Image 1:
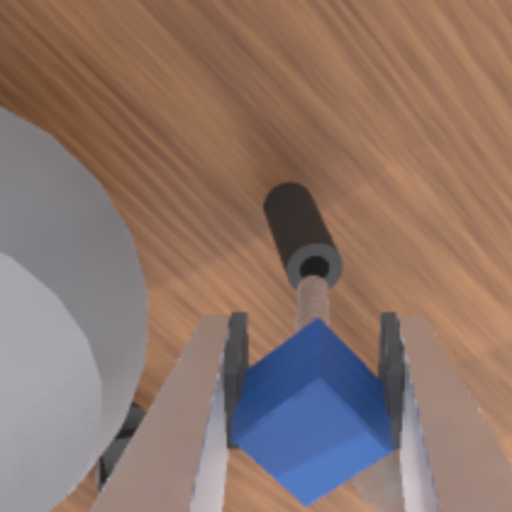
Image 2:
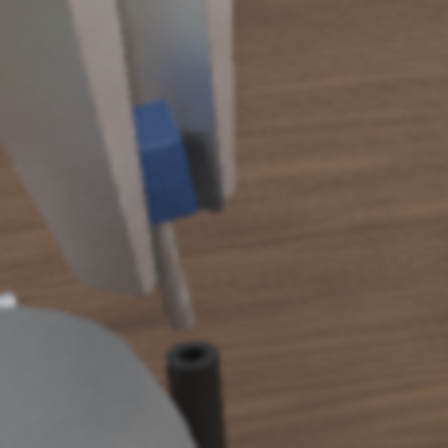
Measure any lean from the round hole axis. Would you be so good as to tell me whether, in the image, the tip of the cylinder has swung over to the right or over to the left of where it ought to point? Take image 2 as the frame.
It has swung 7° over to the right.
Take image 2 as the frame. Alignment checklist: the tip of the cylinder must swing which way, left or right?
left
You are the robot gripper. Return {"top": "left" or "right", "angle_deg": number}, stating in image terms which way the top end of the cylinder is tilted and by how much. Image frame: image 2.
{"top": "left", "angle_deg": 7}
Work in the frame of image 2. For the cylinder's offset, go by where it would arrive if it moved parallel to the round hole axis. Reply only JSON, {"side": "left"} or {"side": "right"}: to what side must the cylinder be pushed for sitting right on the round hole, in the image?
{"side": "right"}
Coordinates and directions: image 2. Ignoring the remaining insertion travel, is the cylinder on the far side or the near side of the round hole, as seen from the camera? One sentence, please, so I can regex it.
It is on the near side.
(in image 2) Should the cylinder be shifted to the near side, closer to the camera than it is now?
No
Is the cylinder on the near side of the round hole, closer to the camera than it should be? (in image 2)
Yes
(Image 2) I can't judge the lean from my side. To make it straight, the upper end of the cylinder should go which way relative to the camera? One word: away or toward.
away
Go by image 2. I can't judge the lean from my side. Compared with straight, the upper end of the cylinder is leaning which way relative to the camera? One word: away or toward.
toward
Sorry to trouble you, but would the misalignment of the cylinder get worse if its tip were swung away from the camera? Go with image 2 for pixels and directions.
Yes
